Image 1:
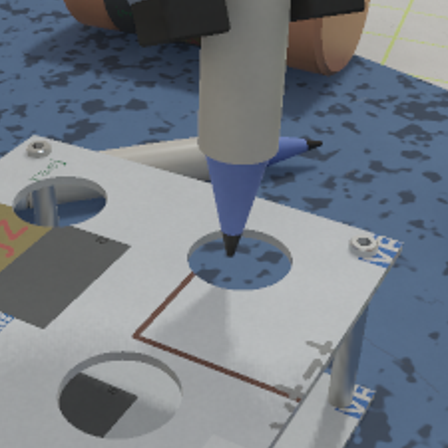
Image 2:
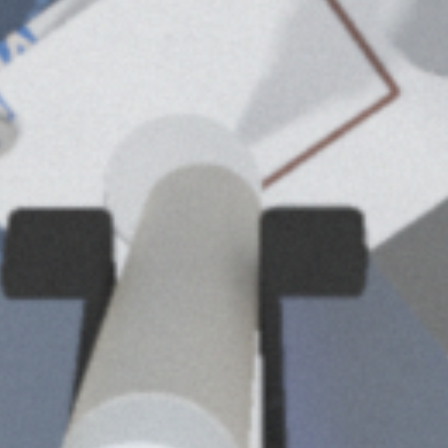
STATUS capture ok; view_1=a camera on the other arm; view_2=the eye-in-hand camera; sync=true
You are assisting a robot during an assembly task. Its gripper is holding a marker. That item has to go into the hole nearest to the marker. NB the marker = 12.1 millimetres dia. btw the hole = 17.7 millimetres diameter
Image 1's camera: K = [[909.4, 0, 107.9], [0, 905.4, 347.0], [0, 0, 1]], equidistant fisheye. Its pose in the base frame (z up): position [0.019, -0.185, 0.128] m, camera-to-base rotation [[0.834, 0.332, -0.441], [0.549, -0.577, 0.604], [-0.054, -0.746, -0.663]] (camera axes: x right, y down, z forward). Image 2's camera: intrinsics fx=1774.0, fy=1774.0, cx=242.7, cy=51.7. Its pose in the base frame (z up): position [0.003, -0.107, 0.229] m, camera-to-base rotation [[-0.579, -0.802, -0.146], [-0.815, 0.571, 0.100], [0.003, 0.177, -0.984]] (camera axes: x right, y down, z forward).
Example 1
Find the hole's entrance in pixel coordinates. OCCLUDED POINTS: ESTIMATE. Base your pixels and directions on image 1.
[239, 258]
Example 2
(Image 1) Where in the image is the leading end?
[230, 255]
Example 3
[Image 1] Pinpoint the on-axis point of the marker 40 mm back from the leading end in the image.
[245, 22]
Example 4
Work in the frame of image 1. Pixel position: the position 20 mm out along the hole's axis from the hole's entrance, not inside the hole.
[243, 154]
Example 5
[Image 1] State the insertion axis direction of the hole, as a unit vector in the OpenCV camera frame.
[0.05, 0.75, 0.66]
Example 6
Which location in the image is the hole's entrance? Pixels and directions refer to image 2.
[182, 191]
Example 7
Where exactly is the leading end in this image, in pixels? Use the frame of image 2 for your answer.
[212, 174]
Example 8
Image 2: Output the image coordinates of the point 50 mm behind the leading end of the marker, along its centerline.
[183, 320]
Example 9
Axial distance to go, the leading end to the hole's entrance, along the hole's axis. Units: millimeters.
4 mm
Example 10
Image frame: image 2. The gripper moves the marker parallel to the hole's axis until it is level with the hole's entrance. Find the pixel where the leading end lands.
[213, 166]
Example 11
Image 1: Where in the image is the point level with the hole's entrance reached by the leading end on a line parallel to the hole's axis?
[229, 272]
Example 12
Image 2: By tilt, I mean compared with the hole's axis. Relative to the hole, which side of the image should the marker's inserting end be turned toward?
Left
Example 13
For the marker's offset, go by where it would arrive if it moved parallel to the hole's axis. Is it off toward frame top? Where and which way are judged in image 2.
Yes
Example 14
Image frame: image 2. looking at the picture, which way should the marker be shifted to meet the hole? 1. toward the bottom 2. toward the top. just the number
1
